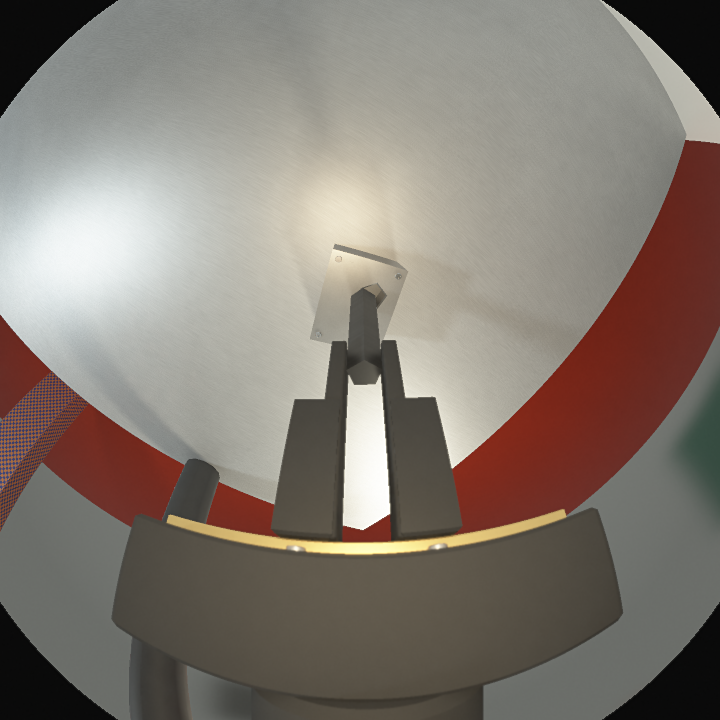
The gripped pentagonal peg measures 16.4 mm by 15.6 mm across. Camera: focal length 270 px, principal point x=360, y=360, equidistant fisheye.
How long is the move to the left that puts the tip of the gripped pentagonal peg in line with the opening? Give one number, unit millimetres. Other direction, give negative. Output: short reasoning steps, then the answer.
Tip at x=363, y=299, opening at x=372, y=296
Gap along the axis ≈ 3.0 mm
Pushed straight in, it lands at x=362, y=297
Its miss has a component of 9.9 px to the left
Scale that way ≈ 1.46 px/mm
Offset = 9.9 / 1.46 = 6.8 mm
Answer: -6.8
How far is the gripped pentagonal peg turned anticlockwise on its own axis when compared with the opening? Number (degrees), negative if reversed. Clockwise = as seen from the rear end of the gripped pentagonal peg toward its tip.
+18
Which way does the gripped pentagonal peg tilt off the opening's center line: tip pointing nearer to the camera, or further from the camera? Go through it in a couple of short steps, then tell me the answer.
Tip at x=363, y=299
50 mm back along its center line: x=364, y=343
If it were straight, that would be at x=370, y=327
The difference has a component of 14.7 px further from the camera
At about 1.76 px/mm, that's 14.7 / 1.76 = 8.4 mm
Its rear end leans asin(8.4 / 50) = 10° that way, so its tip points nearer to the camera
Answer: Nearer
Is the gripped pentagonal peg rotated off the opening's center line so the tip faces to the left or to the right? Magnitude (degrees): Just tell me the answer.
6 degrees right
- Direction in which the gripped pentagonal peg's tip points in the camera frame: [0.00, -0.65, 0.76]
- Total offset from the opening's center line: 6.9 mm
